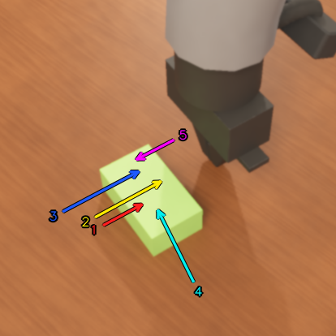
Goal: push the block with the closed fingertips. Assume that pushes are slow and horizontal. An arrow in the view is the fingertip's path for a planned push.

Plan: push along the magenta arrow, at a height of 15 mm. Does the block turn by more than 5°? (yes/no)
yes
